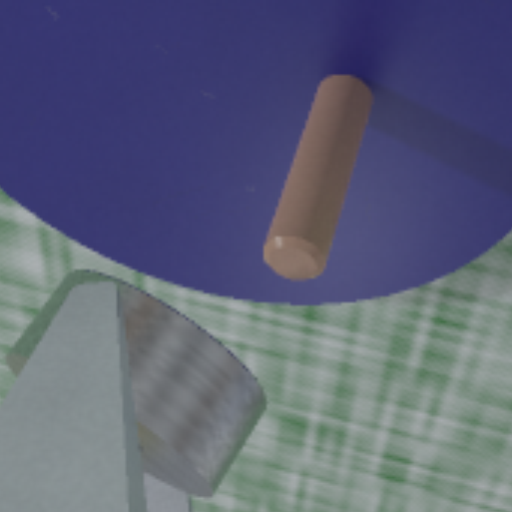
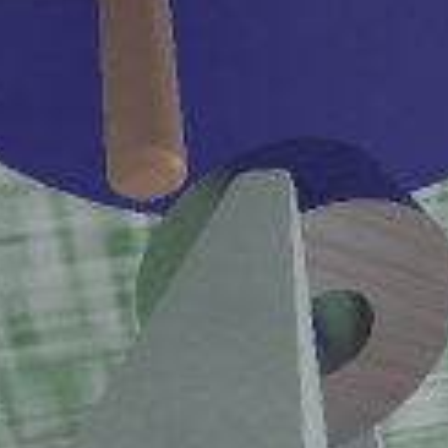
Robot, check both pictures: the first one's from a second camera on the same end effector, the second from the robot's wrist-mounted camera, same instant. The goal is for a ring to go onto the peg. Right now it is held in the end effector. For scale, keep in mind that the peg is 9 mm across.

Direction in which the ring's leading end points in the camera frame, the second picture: [-0.51, -0.41, 0.75]
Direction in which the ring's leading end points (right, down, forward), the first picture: [0.51, -0.75, 0.42]
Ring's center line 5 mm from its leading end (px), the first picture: (144, 374)
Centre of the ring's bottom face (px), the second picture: (276, 263)
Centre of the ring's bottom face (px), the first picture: (166, 342)
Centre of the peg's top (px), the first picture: (292, 263)
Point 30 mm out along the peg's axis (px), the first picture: (232, 452)
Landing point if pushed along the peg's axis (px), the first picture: (202, 250)

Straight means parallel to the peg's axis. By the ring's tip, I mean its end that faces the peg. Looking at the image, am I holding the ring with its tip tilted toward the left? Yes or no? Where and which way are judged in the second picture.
Yes

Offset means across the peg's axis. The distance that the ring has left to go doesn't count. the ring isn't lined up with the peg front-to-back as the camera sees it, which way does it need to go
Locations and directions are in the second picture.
back, away from the camera

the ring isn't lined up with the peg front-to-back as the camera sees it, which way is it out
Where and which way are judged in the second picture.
forward, toward the camera
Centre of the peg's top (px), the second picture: (147, 180)
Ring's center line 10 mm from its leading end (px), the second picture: (314, 316)
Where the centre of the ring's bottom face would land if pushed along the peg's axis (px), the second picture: (259, 154)

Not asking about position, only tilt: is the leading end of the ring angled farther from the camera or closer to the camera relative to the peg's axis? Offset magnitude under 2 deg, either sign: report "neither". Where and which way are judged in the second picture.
Farther
